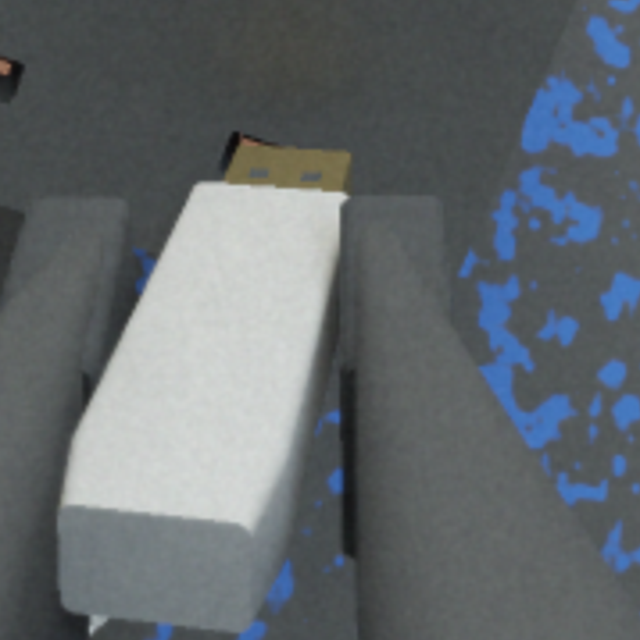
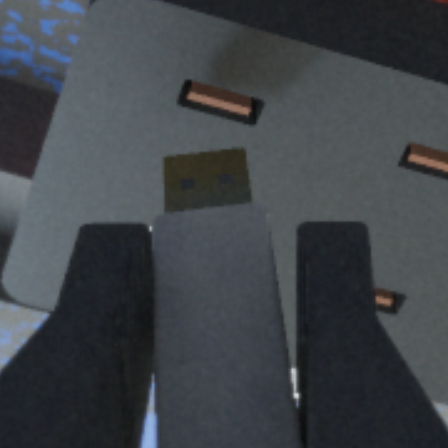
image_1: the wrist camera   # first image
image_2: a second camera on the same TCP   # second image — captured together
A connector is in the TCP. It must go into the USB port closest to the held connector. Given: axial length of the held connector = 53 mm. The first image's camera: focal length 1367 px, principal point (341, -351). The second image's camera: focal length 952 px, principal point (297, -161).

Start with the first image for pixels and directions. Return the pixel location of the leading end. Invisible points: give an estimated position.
(295, 167)
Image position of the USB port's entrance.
(279, 168)
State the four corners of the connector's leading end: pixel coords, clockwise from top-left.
(238, 143), (352, 151), (352, 192), (238, 183)
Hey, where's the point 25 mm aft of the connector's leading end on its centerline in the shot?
(244, 313)
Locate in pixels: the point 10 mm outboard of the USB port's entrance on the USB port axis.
(275, 224)
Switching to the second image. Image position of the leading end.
(204, 161)
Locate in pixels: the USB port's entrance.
(220, 102)
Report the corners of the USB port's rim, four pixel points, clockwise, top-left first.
(185, 78), (266, 101), (255, 126), (175, 104)
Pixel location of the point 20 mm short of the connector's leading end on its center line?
(215, 282)
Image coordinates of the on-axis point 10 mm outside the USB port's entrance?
(215, 150)
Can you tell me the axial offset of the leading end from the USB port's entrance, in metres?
0.007
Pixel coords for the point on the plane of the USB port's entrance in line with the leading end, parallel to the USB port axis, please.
(208, 127)
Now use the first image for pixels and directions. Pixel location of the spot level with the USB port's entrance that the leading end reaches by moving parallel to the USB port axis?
(297, 129)
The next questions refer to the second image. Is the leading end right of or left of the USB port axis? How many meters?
0.001 m left
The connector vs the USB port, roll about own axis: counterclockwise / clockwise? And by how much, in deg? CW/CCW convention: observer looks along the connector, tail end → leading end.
20 degrees counterclockwise
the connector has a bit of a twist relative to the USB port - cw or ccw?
ccw
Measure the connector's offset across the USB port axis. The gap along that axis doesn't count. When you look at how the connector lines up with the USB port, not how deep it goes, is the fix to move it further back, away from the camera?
No
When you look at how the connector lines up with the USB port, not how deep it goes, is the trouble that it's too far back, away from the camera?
Yes
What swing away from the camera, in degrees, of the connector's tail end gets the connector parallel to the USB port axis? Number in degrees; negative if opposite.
-3
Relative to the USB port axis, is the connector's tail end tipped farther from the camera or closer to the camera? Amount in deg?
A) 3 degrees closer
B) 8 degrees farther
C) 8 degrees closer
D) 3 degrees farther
D
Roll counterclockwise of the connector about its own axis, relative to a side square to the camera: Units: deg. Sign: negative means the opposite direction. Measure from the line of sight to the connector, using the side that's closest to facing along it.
-1
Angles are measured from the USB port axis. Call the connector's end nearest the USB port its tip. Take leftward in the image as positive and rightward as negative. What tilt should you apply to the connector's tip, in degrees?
-9°
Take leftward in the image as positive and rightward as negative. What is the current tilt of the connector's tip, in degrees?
9°
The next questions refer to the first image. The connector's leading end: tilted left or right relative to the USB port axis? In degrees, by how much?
9 degrees right
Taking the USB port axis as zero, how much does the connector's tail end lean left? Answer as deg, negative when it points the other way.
9
